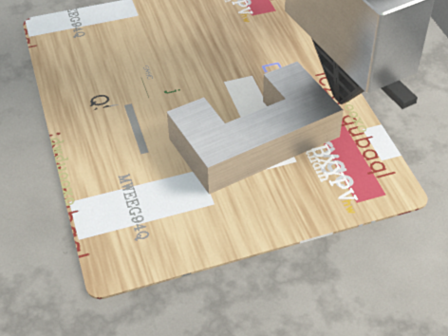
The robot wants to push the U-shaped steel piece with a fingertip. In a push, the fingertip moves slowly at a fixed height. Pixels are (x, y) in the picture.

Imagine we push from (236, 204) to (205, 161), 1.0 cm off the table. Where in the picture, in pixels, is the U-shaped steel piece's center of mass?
(258, 128)

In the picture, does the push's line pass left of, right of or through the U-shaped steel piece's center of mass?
Left of it

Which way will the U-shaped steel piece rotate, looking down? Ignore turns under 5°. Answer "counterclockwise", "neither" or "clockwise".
clockwise
